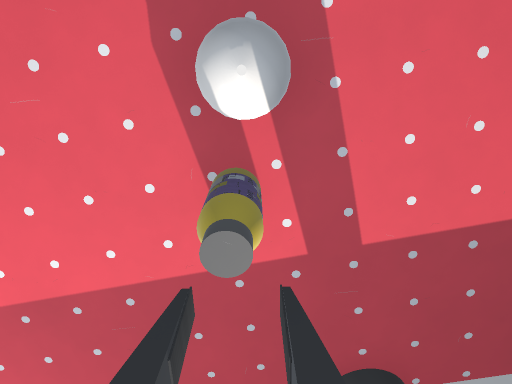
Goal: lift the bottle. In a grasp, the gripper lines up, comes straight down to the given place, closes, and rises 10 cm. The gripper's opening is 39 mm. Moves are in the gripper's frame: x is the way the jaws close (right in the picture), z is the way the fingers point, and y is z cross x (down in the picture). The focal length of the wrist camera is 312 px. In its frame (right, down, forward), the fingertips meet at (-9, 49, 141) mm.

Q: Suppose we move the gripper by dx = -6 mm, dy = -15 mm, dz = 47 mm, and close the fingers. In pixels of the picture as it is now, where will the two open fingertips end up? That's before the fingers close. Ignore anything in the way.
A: (195, 224) and (263, 223)

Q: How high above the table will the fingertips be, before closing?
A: 73 mm

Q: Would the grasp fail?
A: No

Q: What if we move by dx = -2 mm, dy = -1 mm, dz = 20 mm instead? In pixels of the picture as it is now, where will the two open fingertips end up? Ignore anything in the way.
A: (195, 273) and (272, 271)

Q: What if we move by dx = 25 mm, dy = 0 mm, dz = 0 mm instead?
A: (249, 299) and (335, 297)

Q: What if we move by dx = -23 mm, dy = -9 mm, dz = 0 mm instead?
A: (140, 285) and (229, 283)

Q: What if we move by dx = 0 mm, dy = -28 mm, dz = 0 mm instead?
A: (187, 245) and (280, 243)

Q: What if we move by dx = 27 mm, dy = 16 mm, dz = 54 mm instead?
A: (254, 263) and (316, 262)

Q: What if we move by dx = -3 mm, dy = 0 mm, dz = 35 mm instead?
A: (199, 259) and (270, 257)

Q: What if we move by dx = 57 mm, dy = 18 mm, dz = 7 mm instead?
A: (315, 319) and (395, 317)

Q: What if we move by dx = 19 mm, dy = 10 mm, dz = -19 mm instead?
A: (233, 351) and (329, 349)
